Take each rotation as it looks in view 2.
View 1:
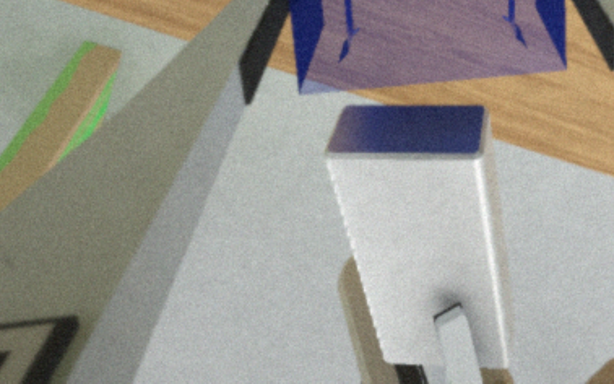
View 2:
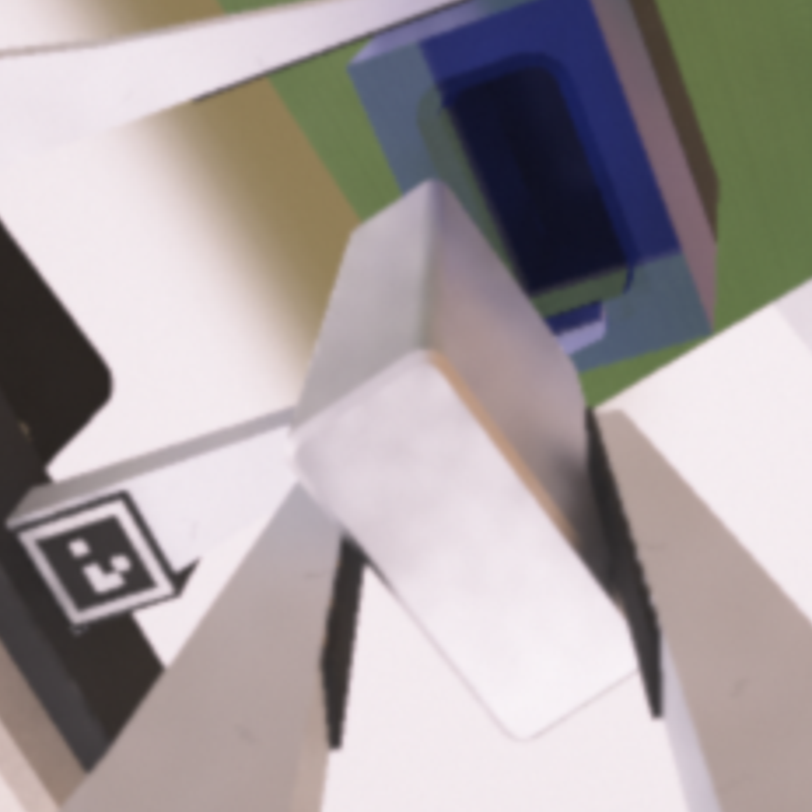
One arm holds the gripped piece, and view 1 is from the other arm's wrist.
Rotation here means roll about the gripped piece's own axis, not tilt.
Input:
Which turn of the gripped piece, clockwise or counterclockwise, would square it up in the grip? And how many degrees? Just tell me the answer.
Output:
31° clockwise
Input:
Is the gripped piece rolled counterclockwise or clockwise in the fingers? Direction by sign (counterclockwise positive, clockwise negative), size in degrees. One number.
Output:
31
